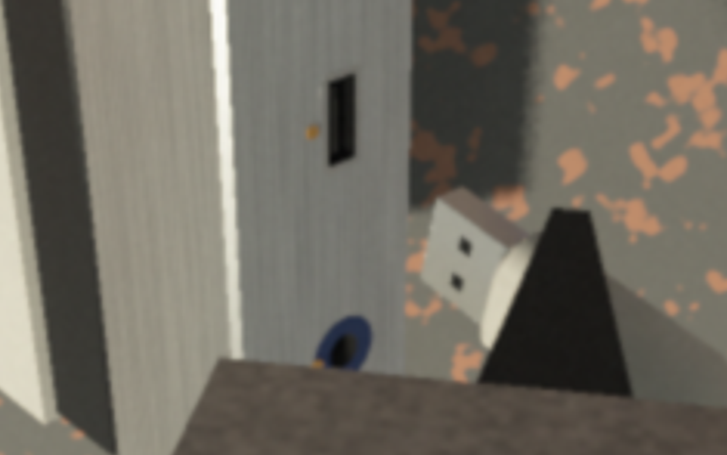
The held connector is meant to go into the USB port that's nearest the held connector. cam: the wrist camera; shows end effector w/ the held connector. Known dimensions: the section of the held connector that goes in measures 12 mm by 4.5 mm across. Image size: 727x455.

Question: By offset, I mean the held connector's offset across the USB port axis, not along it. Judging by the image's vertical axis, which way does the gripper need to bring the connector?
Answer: Up

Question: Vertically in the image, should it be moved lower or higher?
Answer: Higher

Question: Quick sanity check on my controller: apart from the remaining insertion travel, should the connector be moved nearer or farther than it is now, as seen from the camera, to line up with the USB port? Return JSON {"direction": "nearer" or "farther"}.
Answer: {"direction": "farther"}

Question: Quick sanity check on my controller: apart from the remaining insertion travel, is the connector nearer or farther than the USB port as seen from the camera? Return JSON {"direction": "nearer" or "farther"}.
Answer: {"direction": "nearer"}

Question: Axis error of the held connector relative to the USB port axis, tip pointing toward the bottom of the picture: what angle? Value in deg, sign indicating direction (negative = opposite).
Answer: -8.9

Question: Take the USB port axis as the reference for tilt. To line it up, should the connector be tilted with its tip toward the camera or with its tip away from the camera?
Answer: Tilt it 6.0° with its tip away from the camera.

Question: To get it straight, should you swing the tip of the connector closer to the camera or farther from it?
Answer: farther
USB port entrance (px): (341, 120)
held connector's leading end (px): (440, 232)
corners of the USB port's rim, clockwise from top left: (327, 81), (355, 71), (355, 157), (328, 168)
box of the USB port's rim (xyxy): [327, 71, 355, 168]
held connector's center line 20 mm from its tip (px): (566, 326)
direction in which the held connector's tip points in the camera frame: [-0.71, -0.52, 0.48]
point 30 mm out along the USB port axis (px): (510, 198)
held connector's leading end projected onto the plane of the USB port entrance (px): (286, 155)
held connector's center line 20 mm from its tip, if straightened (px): (571, 298)
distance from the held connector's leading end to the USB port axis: 10 mm
